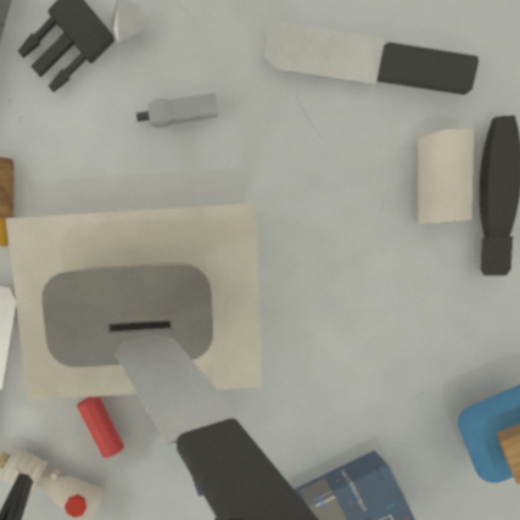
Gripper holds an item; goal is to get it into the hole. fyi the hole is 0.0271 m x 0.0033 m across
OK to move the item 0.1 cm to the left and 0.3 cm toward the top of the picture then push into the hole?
No. Tilt the item's back end 22° to the left and 16° toward the top of the picture, pivoting on its tip. Roll it 4° clockwise, as seen from its back end. Then make that move, and slide it straight in.
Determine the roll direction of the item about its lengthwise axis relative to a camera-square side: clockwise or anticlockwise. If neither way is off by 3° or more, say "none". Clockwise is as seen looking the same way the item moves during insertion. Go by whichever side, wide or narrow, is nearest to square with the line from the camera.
clockwise
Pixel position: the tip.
(139, 338)
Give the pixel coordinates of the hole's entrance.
(139, 326)
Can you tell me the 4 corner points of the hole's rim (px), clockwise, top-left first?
(108, 324), (170, 320), (170, 328), (109, 331)
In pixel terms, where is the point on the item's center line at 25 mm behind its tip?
(159, 366)
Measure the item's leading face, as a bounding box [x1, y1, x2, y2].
[123, 333, 154, 342]
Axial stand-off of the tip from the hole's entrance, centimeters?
Can't tell exactly when looking along the axis: roughly 0.1 to 2.4 cm. A look from the side would help.
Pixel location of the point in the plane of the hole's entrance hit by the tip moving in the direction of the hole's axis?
(142, 332)
